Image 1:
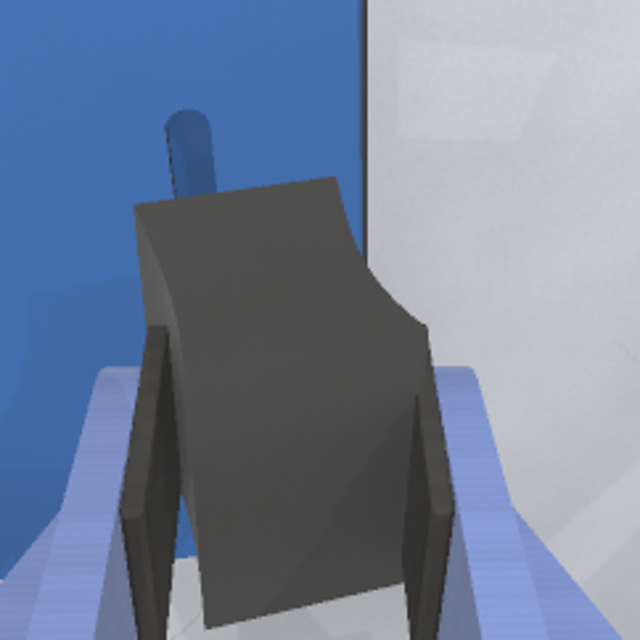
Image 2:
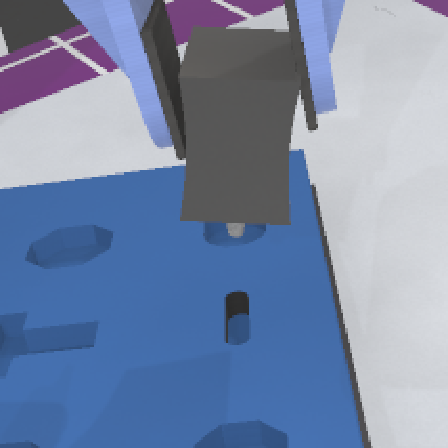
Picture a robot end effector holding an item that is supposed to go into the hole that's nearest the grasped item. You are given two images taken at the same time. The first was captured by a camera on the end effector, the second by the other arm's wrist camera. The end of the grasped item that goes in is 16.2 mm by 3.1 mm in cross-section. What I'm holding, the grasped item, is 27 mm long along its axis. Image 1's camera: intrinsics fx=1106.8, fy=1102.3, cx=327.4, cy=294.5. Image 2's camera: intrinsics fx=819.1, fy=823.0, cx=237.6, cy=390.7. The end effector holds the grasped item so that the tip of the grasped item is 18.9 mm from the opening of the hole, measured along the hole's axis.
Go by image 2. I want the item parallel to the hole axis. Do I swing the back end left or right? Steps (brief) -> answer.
Tip at (236, 219)
20 mm back along its center line: (240, 98)
If it were straight, that would be at (219, 99)
The difference has a component of 21.1 px right
At about 6.52 px/mm, that's 21.1 / 6.52 = 3.2 mm
Its back end leans asin(3.2 / 20) = 9° that way, so its tip points left
Answer: Left
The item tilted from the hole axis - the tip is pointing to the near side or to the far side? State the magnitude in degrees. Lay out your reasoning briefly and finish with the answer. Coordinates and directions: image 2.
If it were straight, the item would be seen about 64° from end-on
It's seen about 65° from end-on
Its back end leans 65 - 64 = 1° to the far side, so its tip points to the near side
Answer: Near side, 1 deg
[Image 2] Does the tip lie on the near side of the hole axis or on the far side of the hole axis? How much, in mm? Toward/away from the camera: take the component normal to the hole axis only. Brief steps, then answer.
Image 2: tip at (236, 219), hole at (237, 316)
Image 1: tip at (227, 283), hole at (194, 183)
Let g be the gap along the axis, d the offset away from image 2's camera, and s the offset to the right in image 2
s ≈ 2.4 mm
In image 2 it looks 16.2 mm out along the axis: 0.84 g + 0.54 d - 0.01 s = 16.2
In image 1 it looks 9.3 mm out along the axis: 0.53 g - 0.85 d - 0.08 s = 9.3
Solving: g = 18.9 mm, d = 0.6 mm
Answer: Far side, 0.6 mm
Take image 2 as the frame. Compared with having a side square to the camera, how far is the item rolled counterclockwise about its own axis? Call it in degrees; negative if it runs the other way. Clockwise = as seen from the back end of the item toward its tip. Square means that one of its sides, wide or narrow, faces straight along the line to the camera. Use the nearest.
-1
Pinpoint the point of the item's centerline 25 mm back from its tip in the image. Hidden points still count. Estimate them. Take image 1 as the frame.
(301, 473)
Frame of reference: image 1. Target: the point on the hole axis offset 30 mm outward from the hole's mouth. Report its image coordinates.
(207, 371)
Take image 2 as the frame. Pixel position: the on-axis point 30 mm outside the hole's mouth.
(212, 158)
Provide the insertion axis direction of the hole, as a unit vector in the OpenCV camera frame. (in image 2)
[0.13, 0.78, 0.61]
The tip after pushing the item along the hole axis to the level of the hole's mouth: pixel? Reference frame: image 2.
(250, 313)
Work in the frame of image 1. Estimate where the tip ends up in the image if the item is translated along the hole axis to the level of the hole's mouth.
(216, 176)
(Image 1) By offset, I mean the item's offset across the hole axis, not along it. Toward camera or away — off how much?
0.7 mm toward the camera.
